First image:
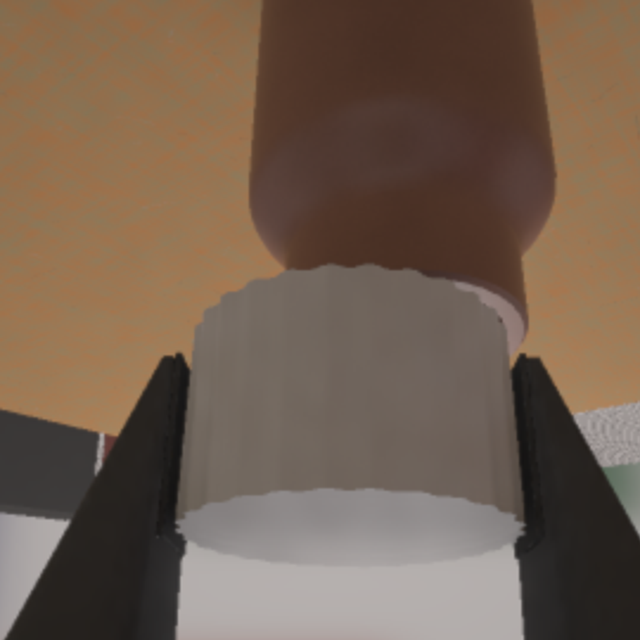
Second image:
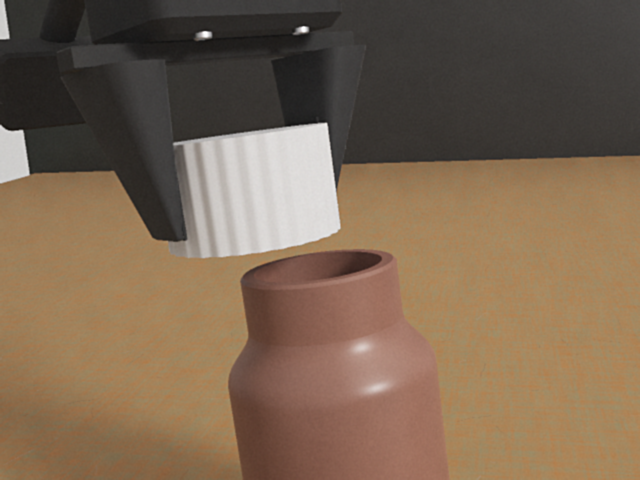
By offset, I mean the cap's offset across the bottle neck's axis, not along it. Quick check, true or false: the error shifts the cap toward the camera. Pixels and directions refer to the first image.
True
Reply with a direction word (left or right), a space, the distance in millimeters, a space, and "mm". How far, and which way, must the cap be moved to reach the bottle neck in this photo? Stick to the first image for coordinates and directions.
right 10 mm
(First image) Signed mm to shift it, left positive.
-10 mm
